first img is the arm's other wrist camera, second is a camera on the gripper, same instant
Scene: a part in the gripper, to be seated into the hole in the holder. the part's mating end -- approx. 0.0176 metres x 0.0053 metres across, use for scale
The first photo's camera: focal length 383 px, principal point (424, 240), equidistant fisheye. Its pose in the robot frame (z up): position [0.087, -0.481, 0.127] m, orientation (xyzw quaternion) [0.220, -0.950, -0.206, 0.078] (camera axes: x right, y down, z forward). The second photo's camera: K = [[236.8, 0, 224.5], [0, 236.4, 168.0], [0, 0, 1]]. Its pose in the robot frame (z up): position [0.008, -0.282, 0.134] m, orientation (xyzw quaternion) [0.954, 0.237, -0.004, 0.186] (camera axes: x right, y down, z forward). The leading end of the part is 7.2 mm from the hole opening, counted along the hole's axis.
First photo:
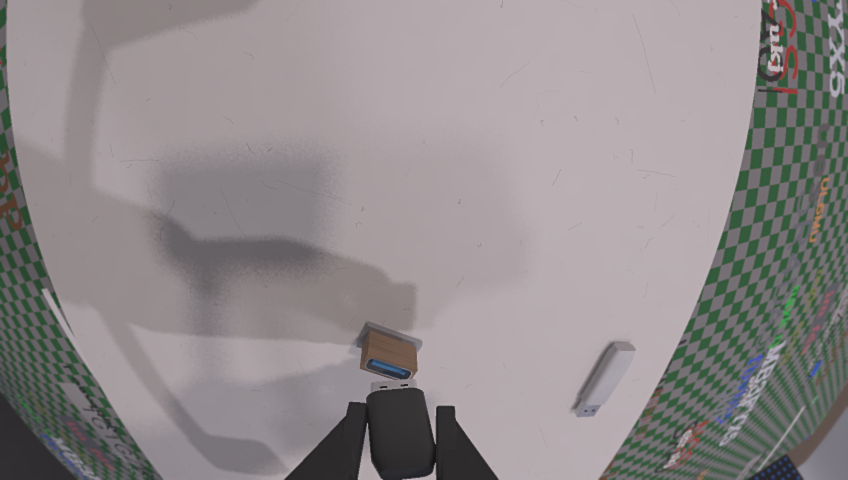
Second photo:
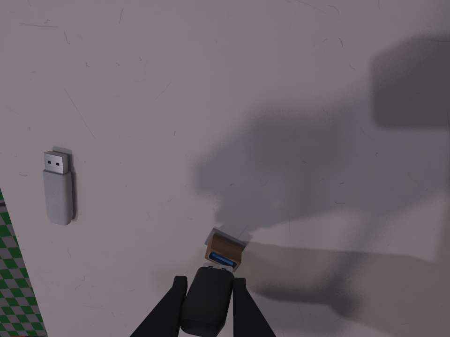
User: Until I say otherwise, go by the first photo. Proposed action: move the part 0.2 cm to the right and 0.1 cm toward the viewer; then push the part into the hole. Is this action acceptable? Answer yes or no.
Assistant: No. That move goes the wrong way. Swing the part's rear end 6° to the left and 3° toward the viewer, pivoting on its tip. Turn it 26° clockwise, as seen from its rear end. Move the part 0.2 cm to the left and 0.1 cm toward the viewer. Then slide it straight in.
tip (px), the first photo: (393, 384)
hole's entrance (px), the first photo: (388, 369)
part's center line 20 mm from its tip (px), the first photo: (399, 426)
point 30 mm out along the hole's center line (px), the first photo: (387, 430)
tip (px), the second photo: (218, 267)
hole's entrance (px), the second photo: (222, 260)
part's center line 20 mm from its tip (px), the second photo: (209, 294)
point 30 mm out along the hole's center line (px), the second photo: (216, 303)
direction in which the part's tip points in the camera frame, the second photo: [0.20, -0.30, 0.93]
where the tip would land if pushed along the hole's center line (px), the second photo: (219, 259)
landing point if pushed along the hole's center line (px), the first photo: (393, 371)
